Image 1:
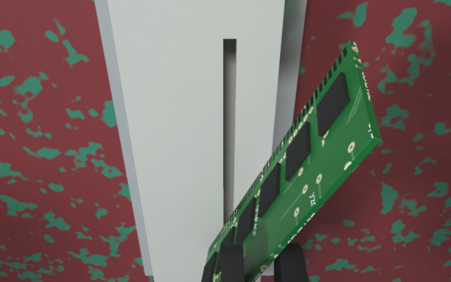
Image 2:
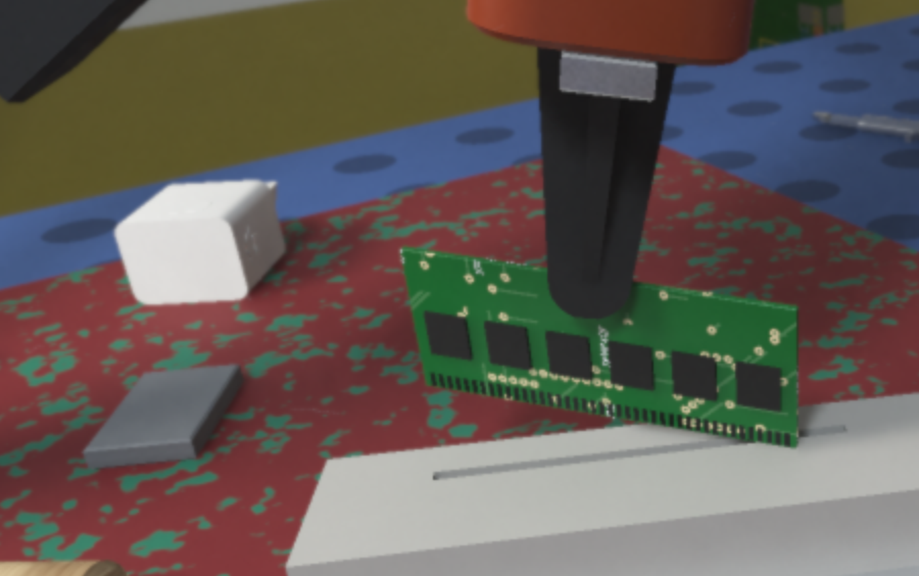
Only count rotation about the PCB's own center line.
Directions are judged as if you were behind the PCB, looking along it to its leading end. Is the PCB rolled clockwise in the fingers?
yes

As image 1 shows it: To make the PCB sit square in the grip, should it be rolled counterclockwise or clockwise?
counterclockwise

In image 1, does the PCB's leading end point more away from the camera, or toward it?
away

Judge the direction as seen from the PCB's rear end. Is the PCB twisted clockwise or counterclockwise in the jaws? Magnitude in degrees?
clockwise, 23°

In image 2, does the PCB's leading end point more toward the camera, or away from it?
away
